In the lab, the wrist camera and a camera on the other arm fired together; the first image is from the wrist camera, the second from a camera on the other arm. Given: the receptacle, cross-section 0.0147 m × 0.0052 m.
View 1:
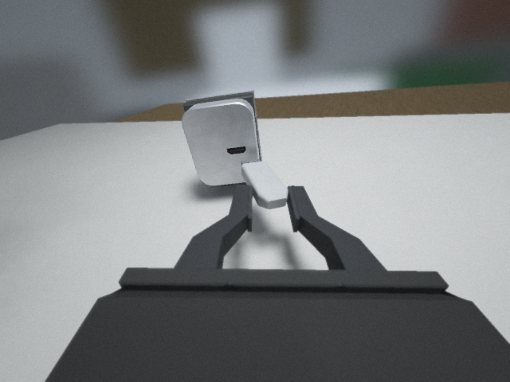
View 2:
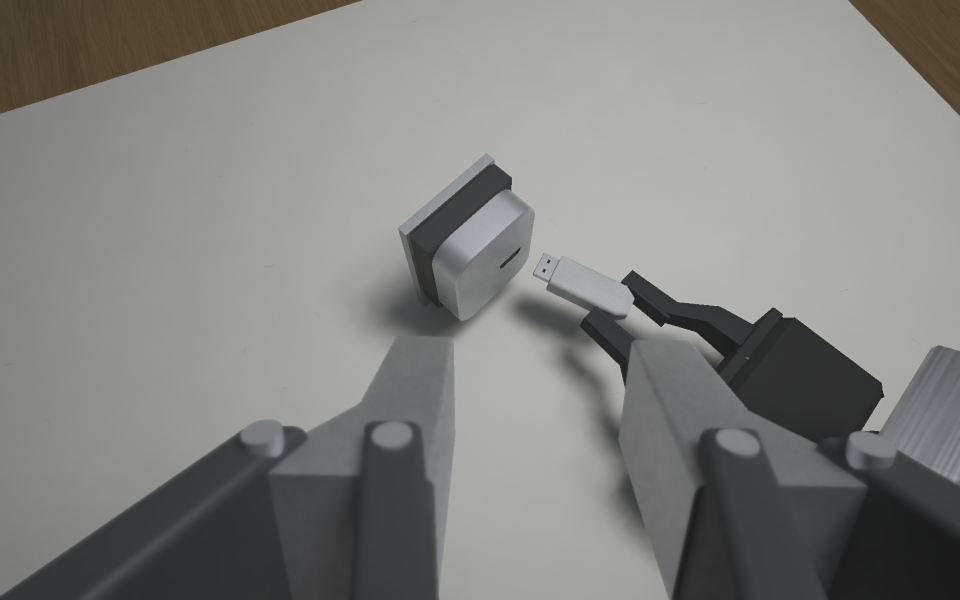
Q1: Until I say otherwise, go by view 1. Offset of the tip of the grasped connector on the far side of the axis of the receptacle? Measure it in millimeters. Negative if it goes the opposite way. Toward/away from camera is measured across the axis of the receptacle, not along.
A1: 4
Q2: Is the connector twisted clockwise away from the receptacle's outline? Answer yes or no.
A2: Yes
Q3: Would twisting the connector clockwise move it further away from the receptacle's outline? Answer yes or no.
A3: Yes
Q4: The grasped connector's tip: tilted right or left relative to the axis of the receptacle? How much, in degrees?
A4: Left, 18.5 deg
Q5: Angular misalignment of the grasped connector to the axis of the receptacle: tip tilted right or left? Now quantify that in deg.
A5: Left, 18.5 deg
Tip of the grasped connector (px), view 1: (250, 162)
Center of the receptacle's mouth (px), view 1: (236, 150)
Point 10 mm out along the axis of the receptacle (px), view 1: (235, 155)
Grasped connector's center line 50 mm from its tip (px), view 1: (276, 202)
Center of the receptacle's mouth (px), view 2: (510, 258)
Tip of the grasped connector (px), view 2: (537, 264)
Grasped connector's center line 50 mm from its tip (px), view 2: (627, 307)
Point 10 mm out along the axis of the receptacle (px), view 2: (524, 271)
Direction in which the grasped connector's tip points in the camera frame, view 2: [-0.89, -0.44, 0.10]
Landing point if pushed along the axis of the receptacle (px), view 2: (522, 252)
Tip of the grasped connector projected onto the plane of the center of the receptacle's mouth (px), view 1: (250, 156)
